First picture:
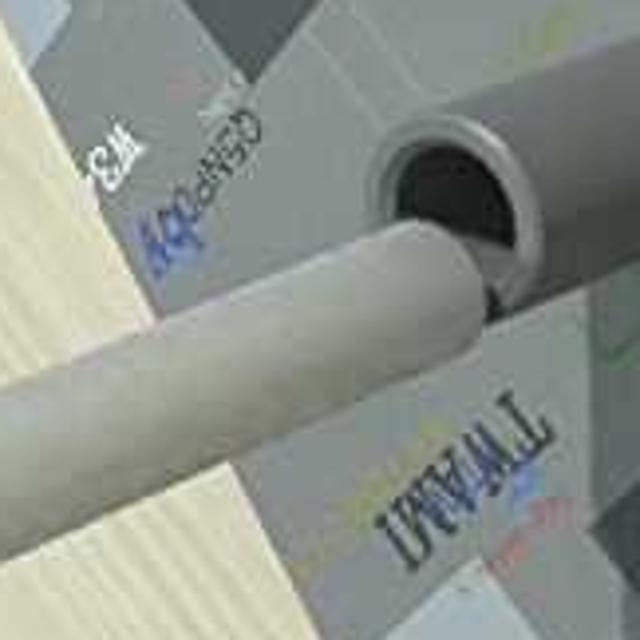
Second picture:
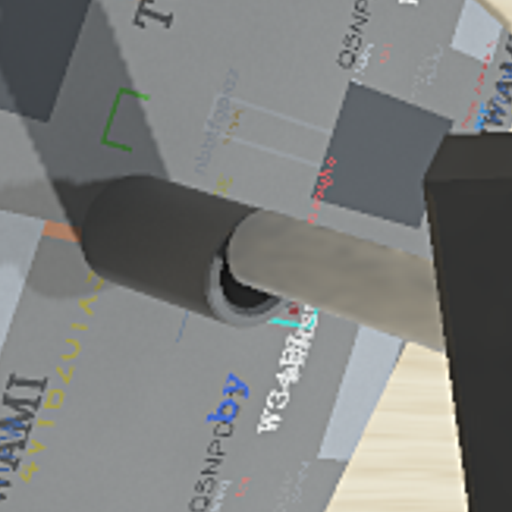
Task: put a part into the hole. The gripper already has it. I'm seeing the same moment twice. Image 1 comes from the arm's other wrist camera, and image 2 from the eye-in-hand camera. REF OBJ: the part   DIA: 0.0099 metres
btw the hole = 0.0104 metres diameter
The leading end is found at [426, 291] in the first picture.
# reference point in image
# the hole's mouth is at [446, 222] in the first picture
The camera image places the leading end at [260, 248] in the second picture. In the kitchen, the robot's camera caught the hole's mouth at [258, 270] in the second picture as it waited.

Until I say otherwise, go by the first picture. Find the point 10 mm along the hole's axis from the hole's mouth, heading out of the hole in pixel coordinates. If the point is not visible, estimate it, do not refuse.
[349, 260]
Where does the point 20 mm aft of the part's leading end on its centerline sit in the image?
[227, 376]
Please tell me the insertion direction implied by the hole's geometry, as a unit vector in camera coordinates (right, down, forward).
[0.80, -0.26, 0.55]
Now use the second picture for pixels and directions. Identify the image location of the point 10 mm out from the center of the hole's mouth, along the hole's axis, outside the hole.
[312, 288]
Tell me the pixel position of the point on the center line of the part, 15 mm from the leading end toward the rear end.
[342, 275]
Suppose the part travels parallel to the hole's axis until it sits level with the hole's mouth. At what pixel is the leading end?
[248, 243]
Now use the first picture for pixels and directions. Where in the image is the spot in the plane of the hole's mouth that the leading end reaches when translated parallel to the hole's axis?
[449, 281]
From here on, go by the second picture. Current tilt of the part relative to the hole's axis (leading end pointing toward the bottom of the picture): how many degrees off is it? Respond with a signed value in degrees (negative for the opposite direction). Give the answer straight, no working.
0
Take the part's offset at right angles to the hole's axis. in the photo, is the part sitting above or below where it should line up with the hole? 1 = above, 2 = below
1
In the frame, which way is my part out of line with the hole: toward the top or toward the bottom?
top
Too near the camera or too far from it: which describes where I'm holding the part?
Too near the camera.
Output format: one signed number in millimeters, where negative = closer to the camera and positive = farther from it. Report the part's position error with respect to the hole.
-3
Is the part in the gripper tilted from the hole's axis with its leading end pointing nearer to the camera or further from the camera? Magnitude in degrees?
1 degree further
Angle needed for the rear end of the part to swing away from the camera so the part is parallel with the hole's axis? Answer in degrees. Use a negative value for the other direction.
1
